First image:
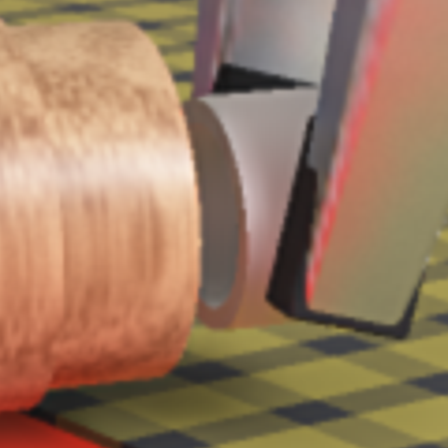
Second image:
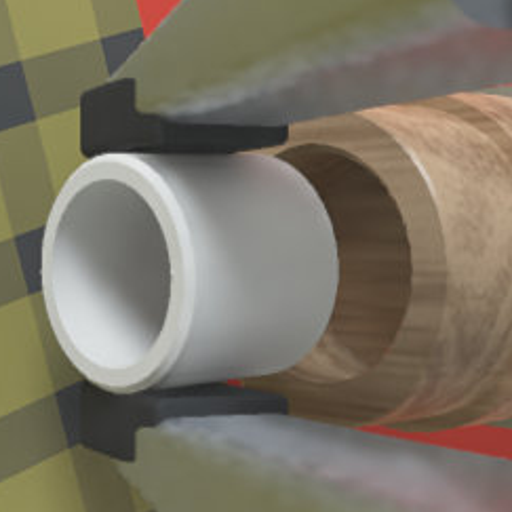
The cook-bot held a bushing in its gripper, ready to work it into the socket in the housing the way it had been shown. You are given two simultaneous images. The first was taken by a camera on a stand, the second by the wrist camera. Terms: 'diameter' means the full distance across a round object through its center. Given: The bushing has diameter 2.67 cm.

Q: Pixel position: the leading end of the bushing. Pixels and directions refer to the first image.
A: (204, 215)

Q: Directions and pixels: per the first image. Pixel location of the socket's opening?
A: (139, 201)

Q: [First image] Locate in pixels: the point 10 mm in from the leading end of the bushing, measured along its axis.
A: (283, 207)

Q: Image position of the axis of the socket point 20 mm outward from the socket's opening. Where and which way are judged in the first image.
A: (298, 188)

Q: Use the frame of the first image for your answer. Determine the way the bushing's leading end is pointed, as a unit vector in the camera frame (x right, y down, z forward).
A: [-0.90, 0.19, -0.40]

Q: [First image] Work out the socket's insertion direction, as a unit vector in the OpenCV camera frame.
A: [-0.90, 0.18, -0.39]

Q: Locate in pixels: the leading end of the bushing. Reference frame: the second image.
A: (251, 264)

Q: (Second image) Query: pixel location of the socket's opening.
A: (309, 267)

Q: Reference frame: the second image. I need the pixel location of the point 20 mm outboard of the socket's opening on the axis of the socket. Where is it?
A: (186, 274)

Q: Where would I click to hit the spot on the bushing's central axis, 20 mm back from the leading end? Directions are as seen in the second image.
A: (122, 273)

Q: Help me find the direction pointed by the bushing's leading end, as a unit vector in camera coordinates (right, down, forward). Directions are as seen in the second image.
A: [0.84, -0.05, 0.54]

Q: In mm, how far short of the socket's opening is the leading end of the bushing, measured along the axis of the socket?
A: 7.7 mm

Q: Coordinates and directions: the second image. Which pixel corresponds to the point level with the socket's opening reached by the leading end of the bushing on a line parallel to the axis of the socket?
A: (296, 261)

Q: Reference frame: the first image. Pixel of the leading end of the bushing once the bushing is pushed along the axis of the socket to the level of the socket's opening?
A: (141, 220)
